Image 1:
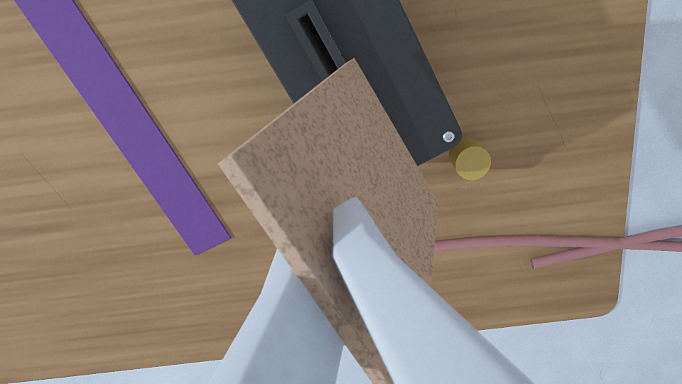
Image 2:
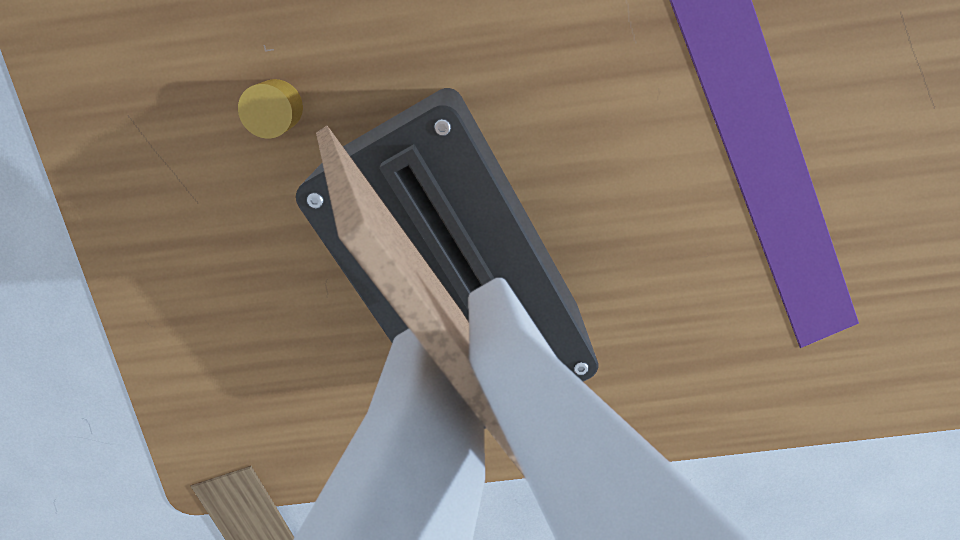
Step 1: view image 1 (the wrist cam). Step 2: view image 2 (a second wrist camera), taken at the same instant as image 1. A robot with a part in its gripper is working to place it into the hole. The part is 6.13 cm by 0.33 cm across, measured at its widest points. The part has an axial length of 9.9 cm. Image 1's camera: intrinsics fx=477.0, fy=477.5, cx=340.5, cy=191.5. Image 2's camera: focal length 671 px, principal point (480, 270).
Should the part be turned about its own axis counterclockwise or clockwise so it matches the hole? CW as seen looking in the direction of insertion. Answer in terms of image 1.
Clockwise
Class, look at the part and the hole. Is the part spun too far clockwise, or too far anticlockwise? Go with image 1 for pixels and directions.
anticlockwise
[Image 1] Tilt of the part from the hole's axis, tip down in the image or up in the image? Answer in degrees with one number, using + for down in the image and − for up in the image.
-3.1
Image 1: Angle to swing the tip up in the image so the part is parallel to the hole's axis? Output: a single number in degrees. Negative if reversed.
-3.1
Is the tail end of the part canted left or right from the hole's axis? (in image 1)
Left
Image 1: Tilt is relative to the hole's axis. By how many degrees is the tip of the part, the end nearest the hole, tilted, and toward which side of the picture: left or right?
13.7° to the right
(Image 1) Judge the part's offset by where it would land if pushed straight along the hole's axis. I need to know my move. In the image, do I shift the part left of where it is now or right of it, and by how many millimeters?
Left of it, 17.2 mm
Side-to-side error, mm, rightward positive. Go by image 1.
17.2 mm
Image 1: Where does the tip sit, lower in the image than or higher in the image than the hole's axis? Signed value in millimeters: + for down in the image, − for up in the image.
13.1
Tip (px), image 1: (394, 135)
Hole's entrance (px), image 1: (346, 95)
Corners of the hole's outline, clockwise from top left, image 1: (297, 19), (307, 13), (389, 163), (380, 168)
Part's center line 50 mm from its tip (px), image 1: (371, 191)
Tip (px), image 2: (393, 228)
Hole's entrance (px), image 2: (460, 264)
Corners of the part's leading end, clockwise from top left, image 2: (316, 132), (327, 125), (461, 311), (451, 317)
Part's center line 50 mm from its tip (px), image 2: (427, 291)
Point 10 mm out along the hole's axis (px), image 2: (460, 277)
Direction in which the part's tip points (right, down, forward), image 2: [-0.25, -0.30, 0.92]
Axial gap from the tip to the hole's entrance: 7.5 mm
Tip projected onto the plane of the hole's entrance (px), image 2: (396, 219)
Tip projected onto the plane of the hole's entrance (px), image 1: (392, 130)
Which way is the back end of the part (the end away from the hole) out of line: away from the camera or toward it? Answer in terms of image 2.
Toward it
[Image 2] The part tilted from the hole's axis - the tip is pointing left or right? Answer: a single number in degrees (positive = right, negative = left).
-12.8
